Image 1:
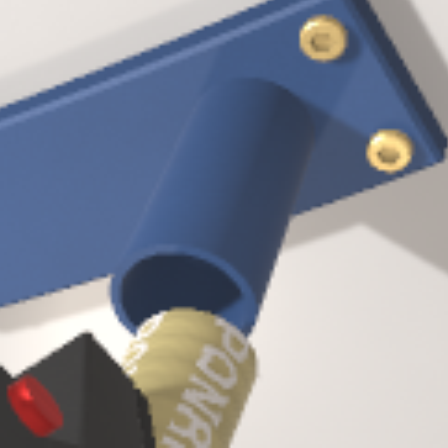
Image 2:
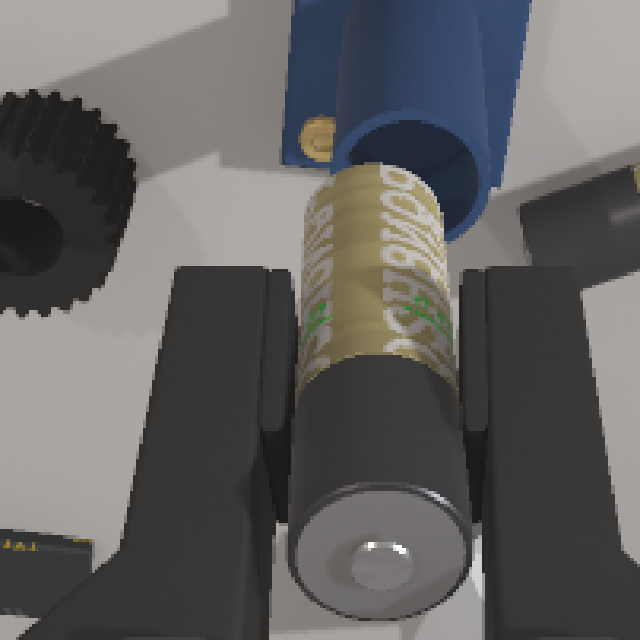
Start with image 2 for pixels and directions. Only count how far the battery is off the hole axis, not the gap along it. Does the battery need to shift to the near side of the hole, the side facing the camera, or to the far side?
near

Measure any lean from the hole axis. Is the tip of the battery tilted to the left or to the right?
The tip is tilted to the left.

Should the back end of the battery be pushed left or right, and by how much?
Left, 2°

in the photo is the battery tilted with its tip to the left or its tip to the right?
left

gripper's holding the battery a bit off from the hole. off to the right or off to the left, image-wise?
to the left
